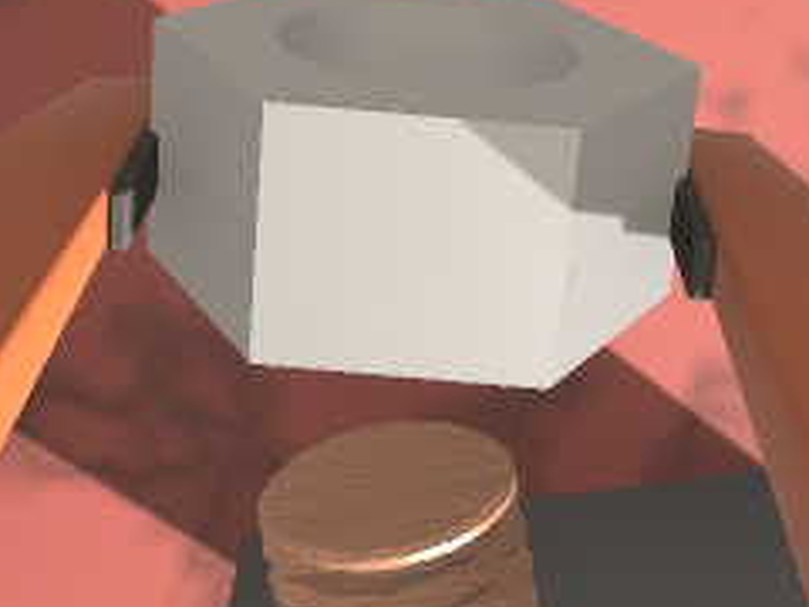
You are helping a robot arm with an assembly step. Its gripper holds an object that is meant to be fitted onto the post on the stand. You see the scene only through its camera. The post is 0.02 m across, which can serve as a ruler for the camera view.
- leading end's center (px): (407, 274)
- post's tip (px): (385, 482)
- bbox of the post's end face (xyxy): [263, 421, 506, 551]
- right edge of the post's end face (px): (505, 459)
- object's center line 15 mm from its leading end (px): (425, 70)
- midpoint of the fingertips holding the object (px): (420, 124)
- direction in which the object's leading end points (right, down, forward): [-0.08, 0.95, 0.32]
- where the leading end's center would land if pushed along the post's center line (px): (441, 473)
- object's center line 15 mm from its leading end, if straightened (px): (373, 71)
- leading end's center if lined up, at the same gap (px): (349, 283)
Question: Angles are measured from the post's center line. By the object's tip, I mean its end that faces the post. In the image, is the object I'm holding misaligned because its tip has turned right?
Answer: No
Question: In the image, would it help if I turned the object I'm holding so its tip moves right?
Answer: Yes
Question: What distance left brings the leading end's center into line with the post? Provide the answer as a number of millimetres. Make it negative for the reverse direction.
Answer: 4.2
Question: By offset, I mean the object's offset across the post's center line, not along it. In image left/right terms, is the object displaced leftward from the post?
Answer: No
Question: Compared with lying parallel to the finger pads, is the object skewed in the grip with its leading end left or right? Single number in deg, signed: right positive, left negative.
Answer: 0.0
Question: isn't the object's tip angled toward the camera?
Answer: no
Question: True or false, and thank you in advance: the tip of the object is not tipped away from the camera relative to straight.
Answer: False
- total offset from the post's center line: 4.2 mm
